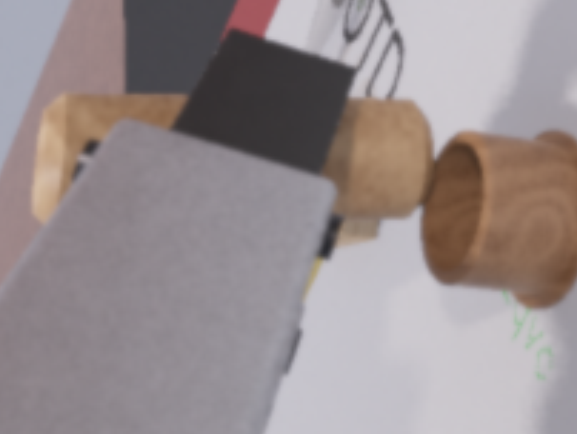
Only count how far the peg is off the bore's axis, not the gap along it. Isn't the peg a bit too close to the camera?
No
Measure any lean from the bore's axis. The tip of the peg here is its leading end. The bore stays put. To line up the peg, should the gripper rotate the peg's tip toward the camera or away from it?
Rotate the tip 5.3° away from the camera.
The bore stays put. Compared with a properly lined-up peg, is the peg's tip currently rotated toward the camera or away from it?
The tip is rotated 5.3° toward the camera.
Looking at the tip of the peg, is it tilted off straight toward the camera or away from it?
Toward
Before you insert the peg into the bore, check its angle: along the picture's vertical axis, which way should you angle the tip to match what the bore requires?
Down
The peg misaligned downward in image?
No
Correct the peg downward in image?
Yes
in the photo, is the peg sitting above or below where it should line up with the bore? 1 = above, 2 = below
1
